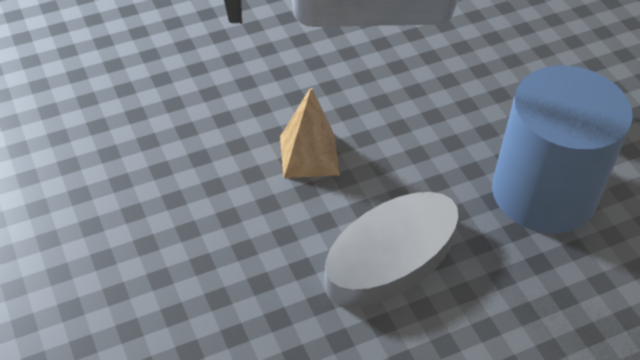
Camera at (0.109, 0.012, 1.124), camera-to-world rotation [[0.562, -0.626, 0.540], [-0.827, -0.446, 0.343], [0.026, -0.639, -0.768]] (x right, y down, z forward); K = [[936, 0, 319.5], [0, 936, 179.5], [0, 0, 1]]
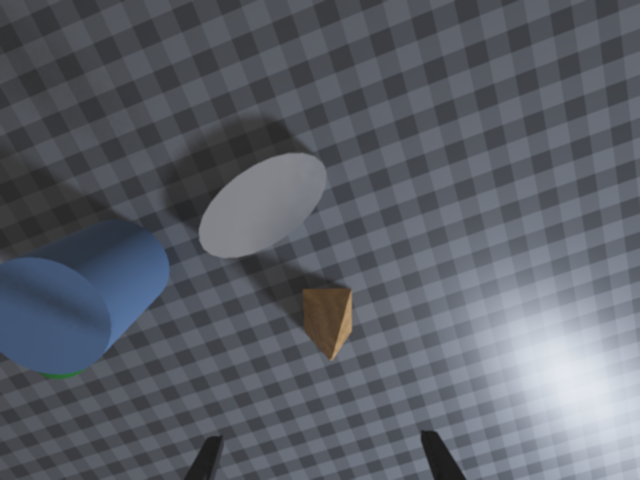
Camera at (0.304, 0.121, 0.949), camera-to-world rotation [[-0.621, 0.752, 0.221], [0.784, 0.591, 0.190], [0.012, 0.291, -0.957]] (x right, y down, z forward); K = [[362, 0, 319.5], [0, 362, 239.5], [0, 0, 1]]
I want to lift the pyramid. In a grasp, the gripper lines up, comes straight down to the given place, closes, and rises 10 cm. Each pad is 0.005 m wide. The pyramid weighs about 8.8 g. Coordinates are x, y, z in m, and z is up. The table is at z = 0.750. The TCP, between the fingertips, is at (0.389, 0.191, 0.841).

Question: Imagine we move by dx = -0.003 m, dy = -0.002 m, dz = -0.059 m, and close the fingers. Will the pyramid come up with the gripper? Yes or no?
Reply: Yes
